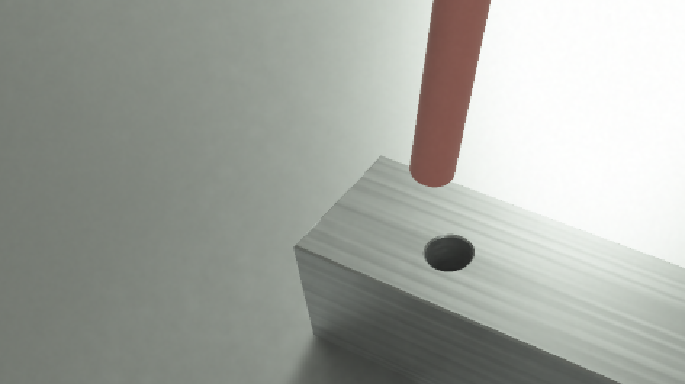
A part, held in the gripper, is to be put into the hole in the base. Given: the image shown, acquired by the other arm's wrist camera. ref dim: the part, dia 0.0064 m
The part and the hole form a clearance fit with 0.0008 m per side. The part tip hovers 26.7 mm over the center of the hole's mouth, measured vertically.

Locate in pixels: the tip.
(432, 169)
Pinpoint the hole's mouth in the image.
(448, 252)
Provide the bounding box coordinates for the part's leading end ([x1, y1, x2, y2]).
[409, 152, 454, 187]
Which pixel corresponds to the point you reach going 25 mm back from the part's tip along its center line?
(457, 26)
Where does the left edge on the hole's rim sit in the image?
(425, 253)
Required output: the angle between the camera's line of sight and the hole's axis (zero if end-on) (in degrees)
43.2°
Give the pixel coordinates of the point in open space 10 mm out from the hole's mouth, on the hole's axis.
(447, 209)
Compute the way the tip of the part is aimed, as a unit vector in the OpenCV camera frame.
[-0.17, 0.58, 0.80]
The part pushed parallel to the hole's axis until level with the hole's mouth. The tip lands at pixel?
(439, 294)
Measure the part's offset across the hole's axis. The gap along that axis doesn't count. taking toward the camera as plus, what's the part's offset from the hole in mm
+9 mm
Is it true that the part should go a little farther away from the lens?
Yes
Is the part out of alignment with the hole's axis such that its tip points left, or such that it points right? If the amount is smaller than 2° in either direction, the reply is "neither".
left
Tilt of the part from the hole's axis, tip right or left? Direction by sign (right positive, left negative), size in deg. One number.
-8.8
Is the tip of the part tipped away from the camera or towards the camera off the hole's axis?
away
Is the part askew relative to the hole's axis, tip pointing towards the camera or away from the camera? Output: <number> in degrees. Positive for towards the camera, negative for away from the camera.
-7.6
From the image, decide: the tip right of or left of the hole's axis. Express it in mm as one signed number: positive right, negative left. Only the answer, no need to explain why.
-2
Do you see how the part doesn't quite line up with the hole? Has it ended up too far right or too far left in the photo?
It's ended up too far left.
